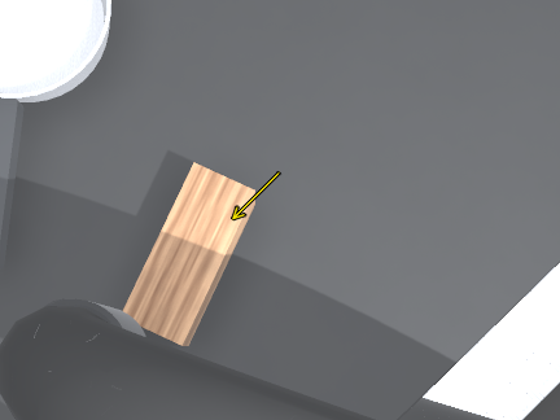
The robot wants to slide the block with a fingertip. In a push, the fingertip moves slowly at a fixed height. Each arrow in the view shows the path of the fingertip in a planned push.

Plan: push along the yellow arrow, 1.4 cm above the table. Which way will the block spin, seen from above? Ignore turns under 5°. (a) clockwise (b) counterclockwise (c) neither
c
